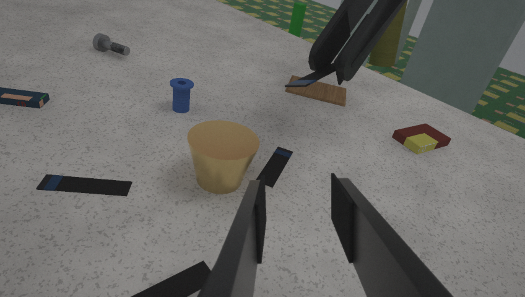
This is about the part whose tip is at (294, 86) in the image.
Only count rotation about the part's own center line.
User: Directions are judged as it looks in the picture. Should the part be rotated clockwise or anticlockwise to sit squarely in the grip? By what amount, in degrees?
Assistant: Clockwise, 18°
